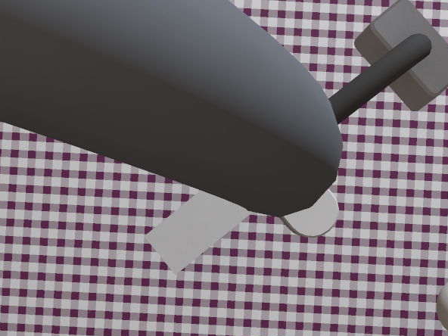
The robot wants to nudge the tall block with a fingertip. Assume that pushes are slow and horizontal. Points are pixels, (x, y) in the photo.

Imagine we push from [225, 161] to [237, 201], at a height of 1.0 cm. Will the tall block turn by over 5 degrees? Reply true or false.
true
